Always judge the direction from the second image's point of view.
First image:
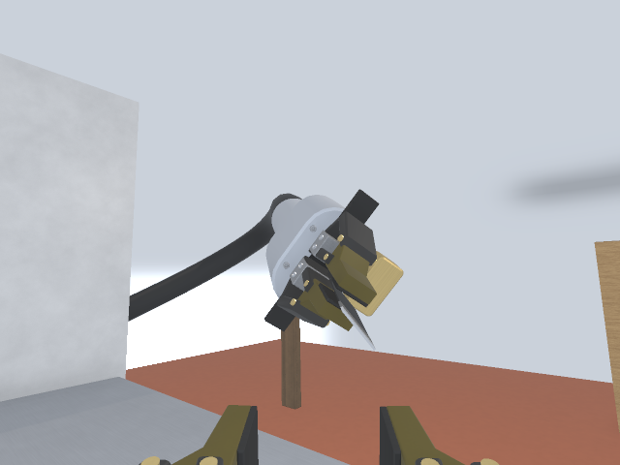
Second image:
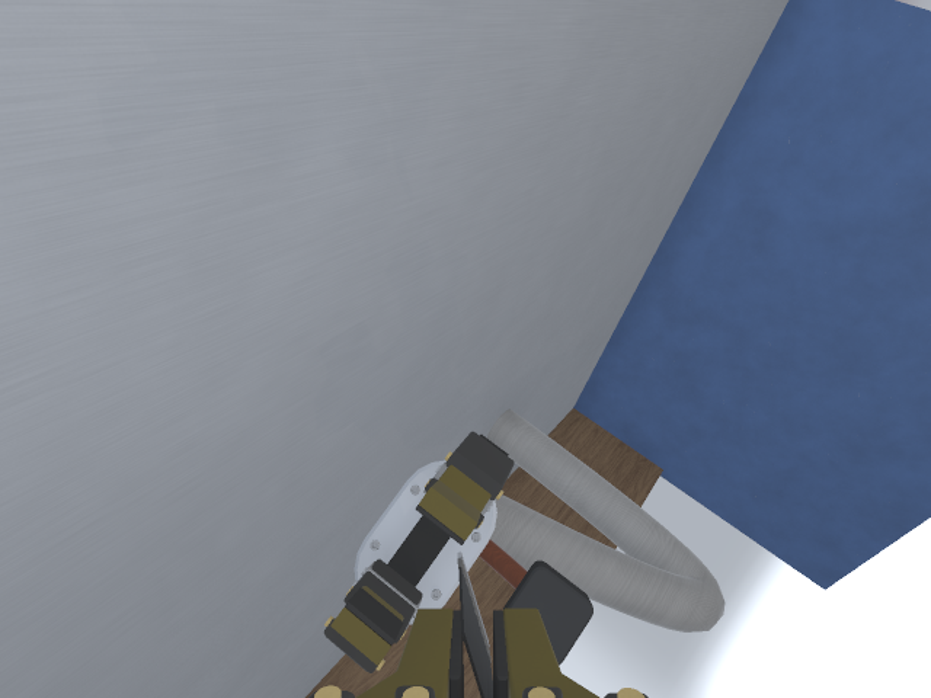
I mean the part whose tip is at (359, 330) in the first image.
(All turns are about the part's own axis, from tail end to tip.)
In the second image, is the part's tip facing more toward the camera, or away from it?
Away

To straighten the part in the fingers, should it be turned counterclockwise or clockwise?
Clockwise
